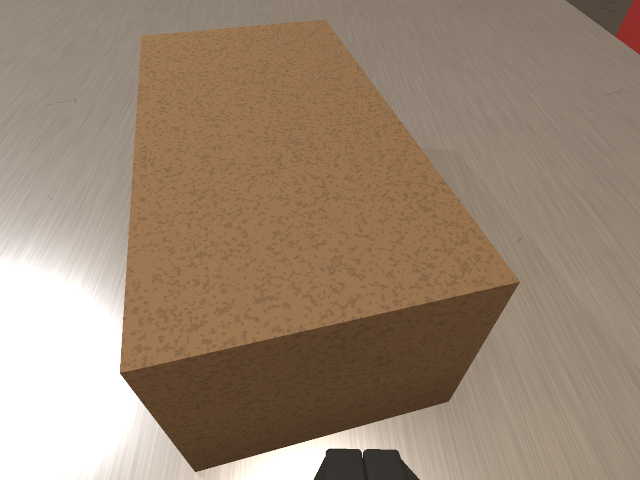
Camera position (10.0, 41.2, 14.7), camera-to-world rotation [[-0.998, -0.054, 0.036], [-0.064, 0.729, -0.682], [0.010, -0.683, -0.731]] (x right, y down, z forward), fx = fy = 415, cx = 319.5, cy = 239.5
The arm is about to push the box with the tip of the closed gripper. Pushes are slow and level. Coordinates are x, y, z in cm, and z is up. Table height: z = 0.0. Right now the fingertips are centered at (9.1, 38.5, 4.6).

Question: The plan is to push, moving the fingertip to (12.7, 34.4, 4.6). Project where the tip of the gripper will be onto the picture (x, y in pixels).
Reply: (239, 300)

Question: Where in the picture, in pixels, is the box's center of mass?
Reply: (274, 194)

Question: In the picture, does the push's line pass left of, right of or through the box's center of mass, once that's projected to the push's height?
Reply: Left of it

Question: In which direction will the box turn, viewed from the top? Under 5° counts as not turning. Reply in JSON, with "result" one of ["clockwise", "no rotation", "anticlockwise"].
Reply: {"result": "clockwise"}

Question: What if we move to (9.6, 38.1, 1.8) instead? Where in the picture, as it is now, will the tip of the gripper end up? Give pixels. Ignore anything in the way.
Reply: (335, 474)

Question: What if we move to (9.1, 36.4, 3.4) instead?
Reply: (357, 393)

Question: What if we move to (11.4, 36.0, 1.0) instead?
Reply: (283, 407)

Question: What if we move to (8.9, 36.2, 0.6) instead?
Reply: (358, 423)
